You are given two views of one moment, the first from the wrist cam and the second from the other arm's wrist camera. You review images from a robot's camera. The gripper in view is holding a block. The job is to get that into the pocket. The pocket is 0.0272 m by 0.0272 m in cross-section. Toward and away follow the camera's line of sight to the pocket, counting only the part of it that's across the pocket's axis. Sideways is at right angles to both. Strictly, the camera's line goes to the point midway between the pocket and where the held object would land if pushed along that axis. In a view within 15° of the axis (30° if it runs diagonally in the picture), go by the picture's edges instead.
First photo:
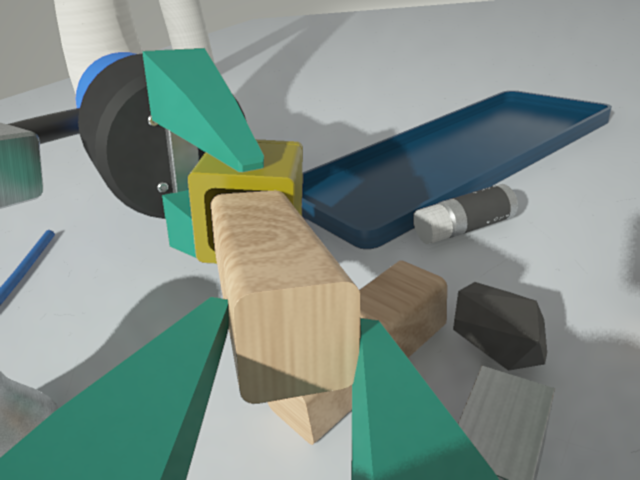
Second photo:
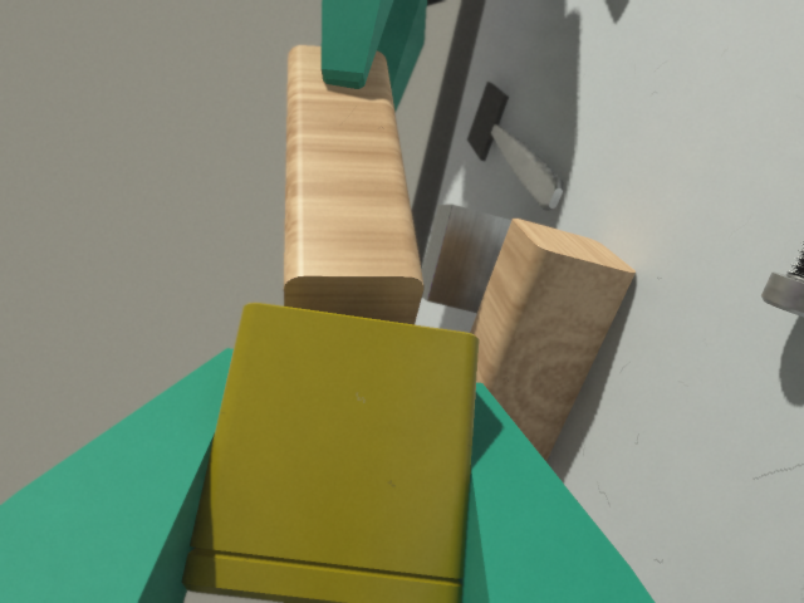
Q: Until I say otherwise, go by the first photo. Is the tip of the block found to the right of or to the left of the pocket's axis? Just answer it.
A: Right

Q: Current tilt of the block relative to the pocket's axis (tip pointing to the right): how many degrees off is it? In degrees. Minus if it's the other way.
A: -13

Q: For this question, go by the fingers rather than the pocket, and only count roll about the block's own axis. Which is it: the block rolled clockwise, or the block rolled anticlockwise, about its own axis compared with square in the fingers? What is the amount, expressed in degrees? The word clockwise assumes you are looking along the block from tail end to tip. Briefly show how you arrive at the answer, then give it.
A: Across its tip, its midline runs from (213, 231) to (286, 224)
Square in the fingers, that would run from (213, 225) to (286, 230)
So it's rolled about 9° anticlockwise
Answer: Anticlockwise, 9 degrees

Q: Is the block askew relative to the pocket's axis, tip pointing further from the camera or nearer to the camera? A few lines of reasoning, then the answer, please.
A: Tip at (251, 228)
50 mm back along its center line: (276, 288)
If it were straight, that would be at (217, 320)
The difference has a component of 41.7 px nearer to the camera
At about 3.07 px/mm, that's 41.7 / 3.07 = 13.6 mm
Its tail end leans asin(13.6 / 50) = 16° that way, so its tip points further from the camera
Answer: Further

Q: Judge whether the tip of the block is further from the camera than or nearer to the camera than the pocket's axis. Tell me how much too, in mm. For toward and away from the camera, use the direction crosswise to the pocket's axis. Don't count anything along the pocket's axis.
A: Nearer, 3.6 mm

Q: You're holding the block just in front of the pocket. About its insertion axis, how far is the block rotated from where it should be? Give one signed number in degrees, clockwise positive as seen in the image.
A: -2°

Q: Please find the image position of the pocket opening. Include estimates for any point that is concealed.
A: (242, 223)

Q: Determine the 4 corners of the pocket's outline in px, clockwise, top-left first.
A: (202, 186), (279, 191), (279, 256), (208, 252)

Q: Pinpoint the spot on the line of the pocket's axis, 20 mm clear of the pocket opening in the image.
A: (231, 251)

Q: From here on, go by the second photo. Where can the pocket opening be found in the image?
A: (358, 350)

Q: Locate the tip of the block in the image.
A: (351, 319)

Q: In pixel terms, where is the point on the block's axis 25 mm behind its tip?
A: (345, 227)

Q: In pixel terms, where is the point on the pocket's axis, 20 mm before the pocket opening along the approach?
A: (372, 252)

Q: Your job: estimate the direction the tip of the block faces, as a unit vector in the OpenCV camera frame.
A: [0.10, 0.79, -0.61]

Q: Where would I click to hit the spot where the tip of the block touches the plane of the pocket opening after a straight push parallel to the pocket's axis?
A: (346, 355)

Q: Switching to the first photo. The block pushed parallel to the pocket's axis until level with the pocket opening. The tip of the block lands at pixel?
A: (254, 218)

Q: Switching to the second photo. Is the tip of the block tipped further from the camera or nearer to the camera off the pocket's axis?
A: Nearer

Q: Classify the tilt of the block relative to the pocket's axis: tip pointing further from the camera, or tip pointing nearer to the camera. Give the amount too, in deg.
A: Nearer, 18 degrees
